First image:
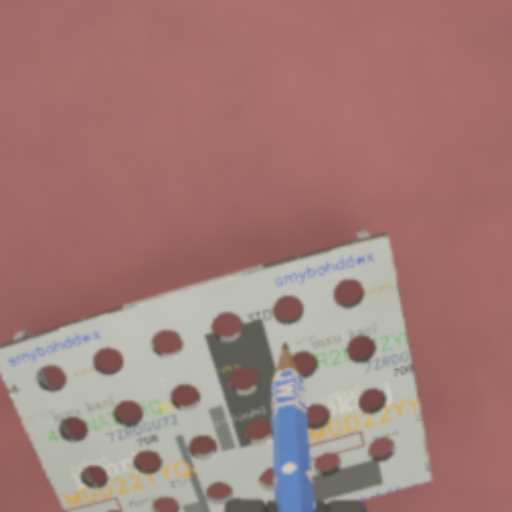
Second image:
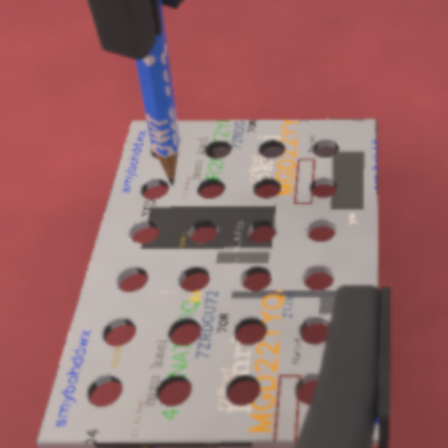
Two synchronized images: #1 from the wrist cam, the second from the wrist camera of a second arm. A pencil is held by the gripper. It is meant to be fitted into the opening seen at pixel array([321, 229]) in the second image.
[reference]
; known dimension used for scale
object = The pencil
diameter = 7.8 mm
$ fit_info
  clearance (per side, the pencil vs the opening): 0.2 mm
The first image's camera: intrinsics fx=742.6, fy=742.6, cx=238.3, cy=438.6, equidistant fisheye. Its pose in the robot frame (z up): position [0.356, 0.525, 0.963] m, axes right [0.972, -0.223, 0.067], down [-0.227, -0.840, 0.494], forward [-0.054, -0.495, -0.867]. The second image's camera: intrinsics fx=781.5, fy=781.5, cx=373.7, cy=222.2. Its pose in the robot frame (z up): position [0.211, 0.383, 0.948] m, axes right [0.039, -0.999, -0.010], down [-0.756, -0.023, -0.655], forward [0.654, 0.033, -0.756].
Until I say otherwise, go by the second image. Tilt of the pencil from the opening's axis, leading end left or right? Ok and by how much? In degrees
Left, 5 deg

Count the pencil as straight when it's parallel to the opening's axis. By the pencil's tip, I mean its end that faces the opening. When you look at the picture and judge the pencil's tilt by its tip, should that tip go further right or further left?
The tip should go further right.

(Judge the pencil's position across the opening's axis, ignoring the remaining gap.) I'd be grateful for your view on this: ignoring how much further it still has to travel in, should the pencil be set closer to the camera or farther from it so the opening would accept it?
closer

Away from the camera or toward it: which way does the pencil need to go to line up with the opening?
toward

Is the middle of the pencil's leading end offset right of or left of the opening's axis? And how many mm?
Left, 38.4 mm

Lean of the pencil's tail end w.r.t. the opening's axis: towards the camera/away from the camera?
Towards

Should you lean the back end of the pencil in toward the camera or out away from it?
away
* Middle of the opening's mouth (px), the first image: (273, 479)
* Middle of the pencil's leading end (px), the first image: (285, 343)
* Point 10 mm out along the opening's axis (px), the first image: (277, 499)
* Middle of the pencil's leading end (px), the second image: (172, 184)
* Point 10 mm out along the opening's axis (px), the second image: (319, 206)
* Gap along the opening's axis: 5.0 mm
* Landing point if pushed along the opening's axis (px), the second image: (175, 196)
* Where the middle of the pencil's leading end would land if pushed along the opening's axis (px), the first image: (282, 336)
